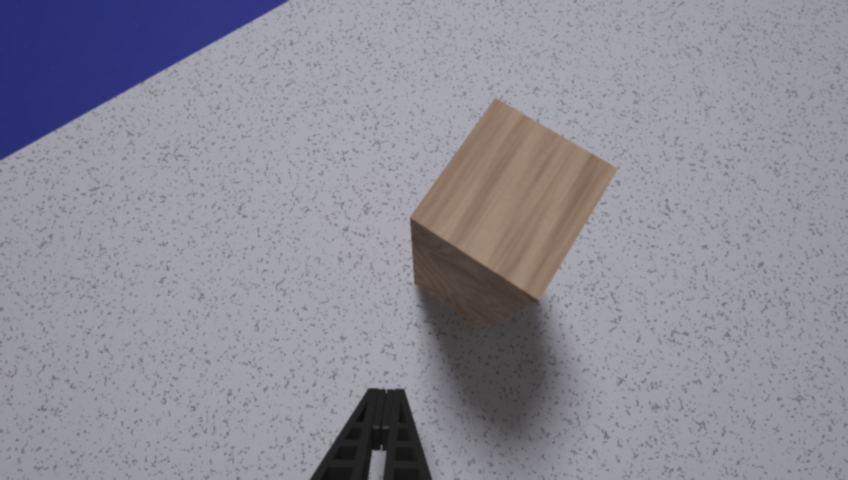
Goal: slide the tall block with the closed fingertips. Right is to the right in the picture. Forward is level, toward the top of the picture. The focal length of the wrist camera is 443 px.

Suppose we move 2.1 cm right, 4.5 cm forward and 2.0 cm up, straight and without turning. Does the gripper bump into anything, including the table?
Yes.

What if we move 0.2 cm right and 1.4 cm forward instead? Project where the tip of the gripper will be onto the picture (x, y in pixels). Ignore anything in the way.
[392, 353]
